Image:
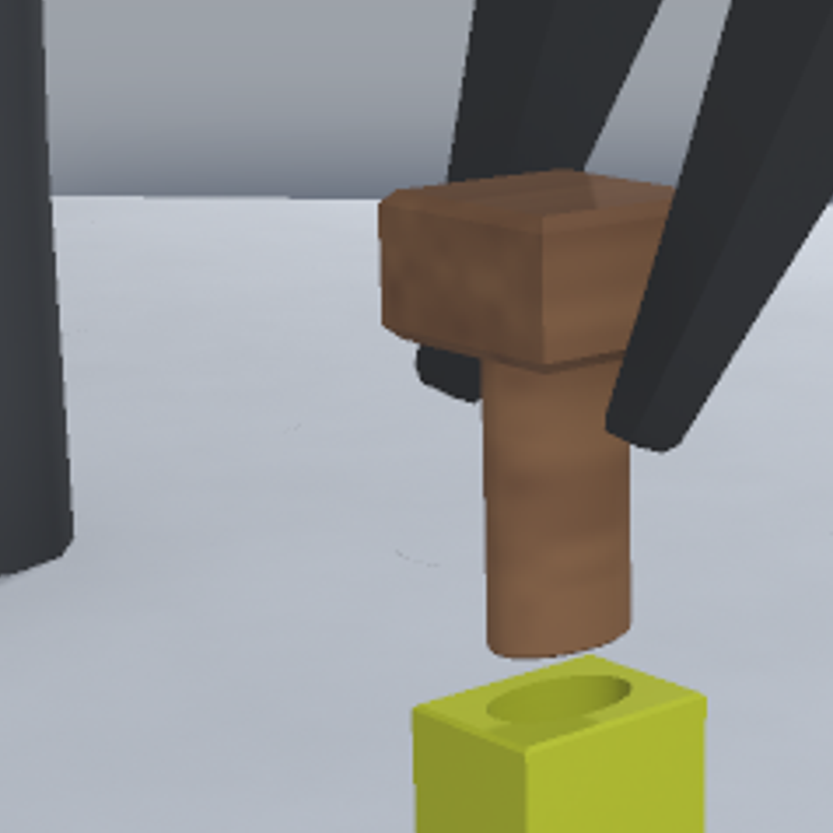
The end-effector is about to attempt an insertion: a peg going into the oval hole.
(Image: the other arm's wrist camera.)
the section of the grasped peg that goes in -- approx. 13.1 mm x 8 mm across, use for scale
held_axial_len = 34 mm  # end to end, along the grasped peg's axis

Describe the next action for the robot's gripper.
It's lined up and straight, so slide it straight in.
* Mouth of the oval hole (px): (559, 698)
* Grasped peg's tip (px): (560, 638)
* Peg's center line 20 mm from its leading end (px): (556, 385)
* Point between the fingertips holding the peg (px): (537, 416)
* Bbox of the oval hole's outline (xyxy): [486, 675, 632, 722]
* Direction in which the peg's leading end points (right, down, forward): [-0.01, 0.94, 0.35]
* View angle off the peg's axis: 72°
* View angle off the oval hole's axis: 70°
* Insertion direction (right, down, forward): [-0.01, 0.94, 0.35]
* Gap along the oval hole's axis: 4.9 mm
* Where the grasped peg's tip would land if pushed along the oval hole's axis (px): (560, 697)
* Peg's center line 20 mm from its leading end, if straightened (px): (556, 385)
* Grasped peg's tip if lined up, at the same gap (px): (559, 638)
